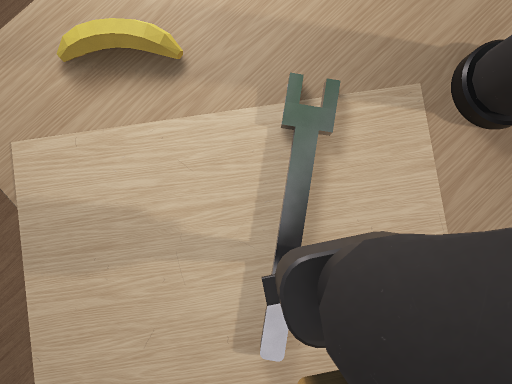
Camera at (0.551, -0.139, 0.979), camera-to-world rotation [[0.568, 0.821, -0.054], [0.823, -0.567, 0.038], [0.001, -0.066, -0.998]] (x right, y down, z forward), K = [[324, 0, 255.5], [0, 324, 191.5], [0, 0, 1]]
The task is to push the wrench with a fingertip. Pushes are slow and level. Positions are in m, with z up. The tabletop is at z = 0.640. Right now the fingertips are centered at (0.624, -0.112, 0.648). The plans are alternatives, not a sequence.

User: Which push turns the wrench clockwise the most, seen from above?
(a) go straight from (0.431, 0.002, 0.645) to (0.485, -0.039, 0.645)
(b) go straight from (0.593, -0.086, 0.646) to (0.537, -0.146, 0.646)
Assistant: (b)
